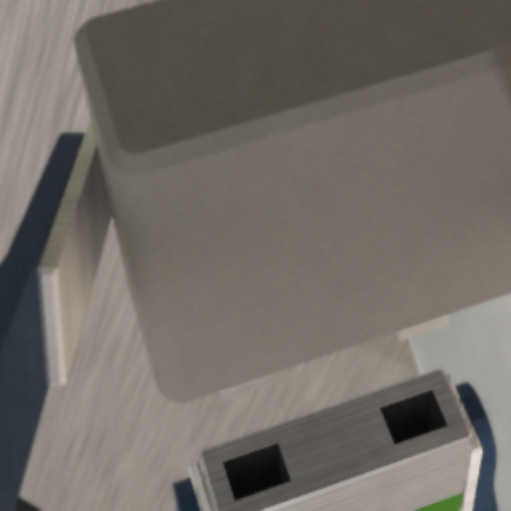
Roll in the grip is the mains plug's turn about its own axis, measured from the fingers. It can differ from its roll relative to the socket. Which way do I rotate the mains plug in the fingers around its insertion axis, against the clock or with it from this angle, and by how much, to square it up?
With the clock, 19.6°
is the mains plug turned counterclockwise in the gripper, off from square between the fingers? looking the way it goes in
yes
